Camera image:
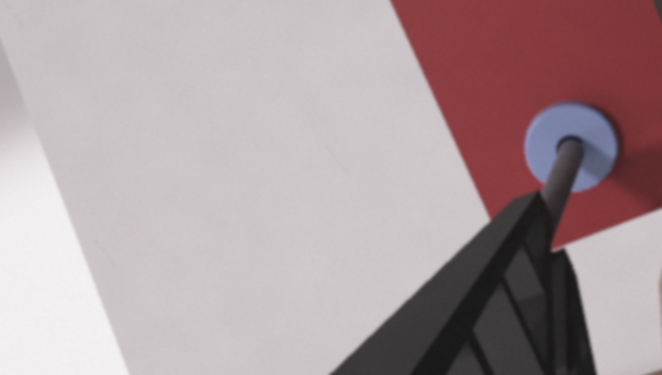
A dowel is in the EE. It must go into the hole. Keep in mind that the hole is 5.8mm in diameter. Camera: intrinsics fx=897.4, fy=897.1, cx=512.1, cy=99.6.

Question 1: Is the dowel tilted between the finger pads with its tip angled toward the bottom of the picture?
No
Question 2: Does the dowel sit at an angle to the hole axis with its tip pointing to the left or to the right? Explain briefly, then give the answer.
Tip at [572, 152]
10 mm back along its center line: [560, 180]
If it were straight, that would be at [574, 170]
The difference has a component of 15.4 px to the left
At about 5.75 px/mm, that's 15.4 / 5.75 = 2.7 mm
Its back end leans asin(2.7 / 10) = 16° that way, so its tip points to the right
So: Right
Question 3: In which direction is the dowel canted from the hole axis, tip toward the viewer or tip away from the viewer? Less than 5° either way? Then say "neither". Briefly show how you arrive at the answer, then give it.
Tip at [572, 152]
10 mm back along its center line: [560, 180]
If it were straight, that would be at [574, 170]
The difference has a component of 9.7 px away from the viewer
At about 5.42 px/mm, that's 9.7 / 5.42 = 1.8 mm
Its back end leans asin(1.8 / 10) = 10° that way, so its tip points toward the viewer
So: Toward
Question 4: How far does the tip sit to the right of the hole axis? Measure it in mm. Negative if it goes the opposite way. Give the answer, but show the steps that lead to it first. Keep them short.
Tip at [572, 152], hole at [571, 149]
Gap along the axis ≈ 1.8 mm
Pushed straight in, it lands at [571, 149]
Its miss has a component of 0.5 px to the right
Scale that way ≈ 5.38 px/mm
Offset = 0.5 / 5.38 = 0.1 mm
So: 0.1
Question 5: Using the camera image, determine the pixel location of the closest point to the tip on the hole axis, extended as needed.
[571, 152]
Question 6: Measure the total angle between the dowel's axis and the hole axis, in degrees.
19
